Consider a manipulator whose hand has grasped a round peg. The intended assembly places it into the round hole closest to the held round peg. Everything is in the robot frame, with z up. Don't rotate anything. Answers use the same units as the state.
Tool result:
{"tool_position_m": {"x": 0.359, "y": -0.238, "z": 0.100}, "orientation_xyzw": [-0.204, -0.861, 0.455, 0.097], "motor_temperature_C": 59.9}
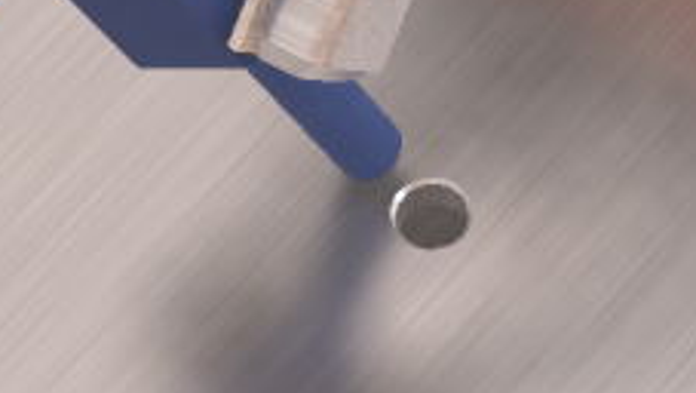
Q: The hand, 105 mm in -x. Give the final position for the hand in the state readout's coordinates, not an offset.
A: {"x": 0.254, "y": -0.238, "z": 0.100}

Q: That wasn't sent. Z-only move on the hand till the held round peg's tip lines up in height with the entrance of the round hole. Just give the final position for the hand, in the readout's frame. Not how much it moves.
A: {"x": 0.359, "y": -0.238, "z": 0.097}
